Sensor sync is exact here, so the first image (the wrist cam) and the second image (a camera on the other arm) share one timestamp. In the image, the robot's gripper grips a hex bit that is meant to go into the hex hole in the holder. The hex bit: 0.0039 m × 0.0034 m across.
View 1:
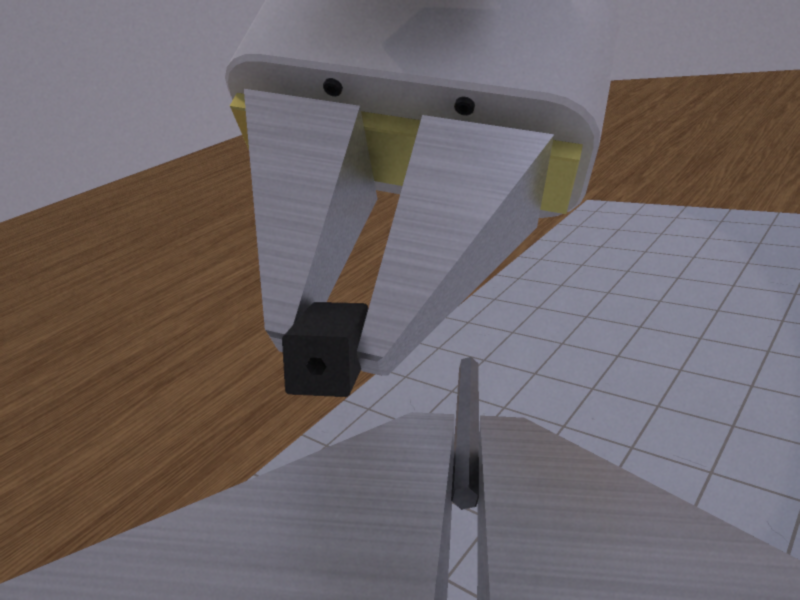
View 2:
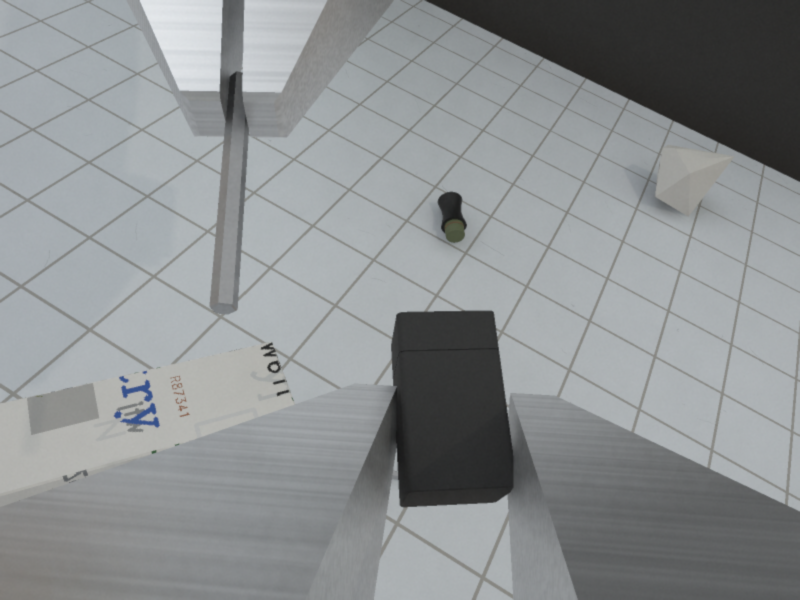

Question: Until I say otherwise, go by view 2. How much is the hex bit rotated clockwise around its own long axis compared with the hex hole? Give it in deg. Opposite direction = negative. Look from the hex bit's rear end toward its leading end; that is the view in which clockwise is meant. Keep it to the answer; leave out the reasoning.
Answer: -18
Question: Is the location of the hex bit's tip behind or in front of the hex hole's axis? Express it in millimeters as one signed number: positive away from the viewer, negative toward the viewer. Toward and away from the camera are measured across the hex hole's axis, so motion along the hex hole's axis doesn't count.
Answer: -2.3
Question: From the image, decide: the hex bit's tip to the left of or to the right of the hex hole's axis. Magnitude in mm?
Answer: left, 31.1 mm
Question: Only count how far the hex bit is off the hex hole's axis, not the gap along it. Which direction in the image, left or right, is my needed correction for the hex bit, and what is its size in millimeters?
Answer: Right, 31.1 mm
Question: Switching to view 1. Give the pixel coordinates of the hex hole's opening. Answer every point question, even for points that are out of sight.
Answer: (316, 366)
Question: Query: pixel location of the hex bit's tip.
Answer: (468, 365)
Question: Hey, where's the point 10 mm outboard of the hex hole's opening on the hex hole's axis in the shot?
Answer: (303, 386)
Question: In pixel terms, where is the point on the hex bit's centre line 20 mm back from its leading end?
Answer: (467, 411)
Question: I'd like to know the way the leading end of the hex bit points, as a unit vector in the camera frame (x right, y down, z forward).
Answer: [0.11, -0.28, 0.95]
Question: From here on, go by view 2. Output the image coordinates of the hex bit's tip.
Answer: (223, 309)
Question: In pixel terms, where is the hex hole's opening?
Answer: (439, 330)
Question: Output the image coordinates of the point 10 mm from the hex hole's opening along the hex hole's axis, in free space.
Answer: (434, 270)
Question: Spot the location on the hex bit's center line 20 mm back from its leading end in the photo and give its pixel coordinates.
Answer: (232, 193)
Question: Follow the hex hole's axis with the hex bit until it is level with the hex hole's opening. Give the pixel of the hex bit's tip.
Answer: (222, 327)
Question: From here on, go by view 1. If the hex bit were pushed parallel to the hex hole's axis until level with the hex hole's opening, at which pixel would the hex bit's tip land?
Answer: (468, 360)
